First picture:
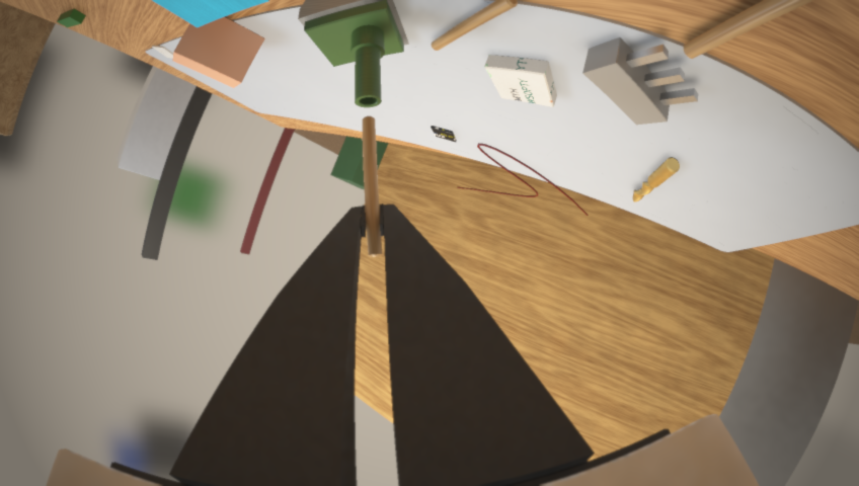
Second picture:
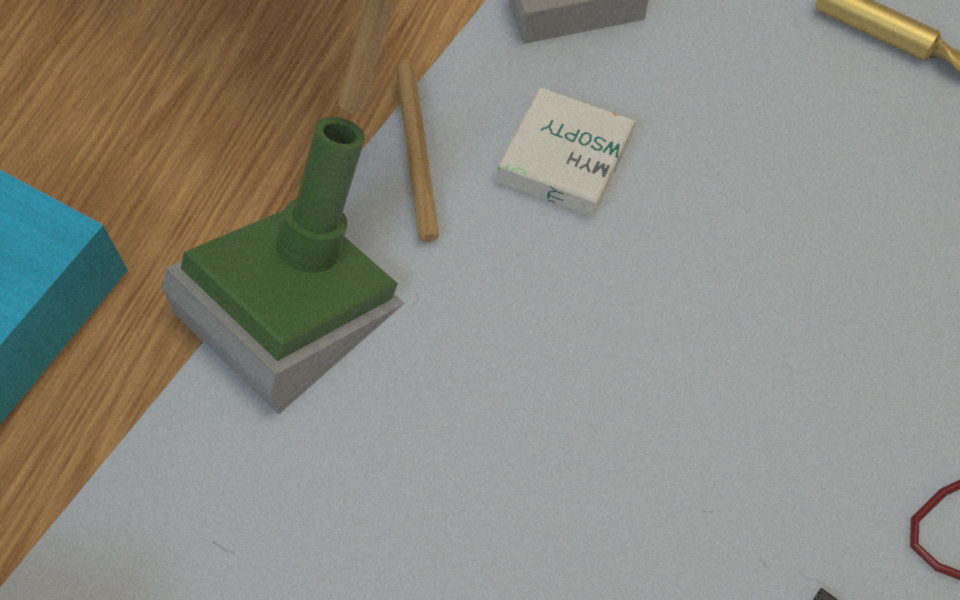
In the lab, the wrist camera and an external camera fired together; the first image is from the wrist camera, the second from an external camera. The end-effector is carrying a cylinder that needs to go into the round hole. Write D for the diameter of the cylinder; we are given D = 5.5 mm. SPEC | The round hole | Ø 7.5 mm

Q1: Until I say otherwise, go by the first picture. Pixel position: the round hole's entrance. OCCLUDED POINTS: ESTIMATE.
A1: (368, 101)

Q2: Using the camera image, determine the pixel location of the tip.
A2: (368, 117)

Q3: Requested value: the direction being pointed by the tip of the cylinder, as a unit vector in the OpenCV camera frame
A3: [-0.08, -1.00, 0.05]

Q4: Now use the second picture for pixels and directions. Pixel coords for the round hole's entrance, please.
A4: (340, 132)

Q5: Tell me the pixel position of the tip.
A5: (349, 108)

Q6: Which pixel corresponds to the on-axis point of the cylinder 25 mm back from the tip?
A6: (377, 10)

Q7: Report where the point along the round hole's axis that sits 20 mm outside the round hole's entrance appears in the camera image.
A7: (361, 57)

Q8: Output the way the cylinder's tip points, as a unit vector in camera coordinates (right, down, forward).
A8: [-0.31, 0.70, 0.65]

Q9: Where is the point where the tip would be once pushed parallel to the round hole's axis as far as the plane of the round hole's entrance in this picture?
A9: (342, 134)

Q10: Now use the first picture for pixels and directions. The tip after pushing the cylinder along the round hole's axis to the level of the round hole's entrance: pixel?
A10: (368, 102)

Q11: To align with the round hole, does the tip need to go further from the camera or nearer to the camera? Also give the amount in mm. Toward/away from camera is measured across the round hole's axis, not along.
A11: Nearer, 0.9 mm

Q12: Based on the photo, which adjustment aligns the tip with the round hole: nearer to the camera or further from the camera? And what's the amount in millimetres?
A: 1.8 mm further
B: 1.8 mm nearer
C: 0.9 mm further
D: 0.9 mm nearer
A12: D

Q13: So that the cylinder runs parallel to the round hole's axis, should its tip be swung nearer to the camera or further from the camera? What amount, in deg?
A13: 0°
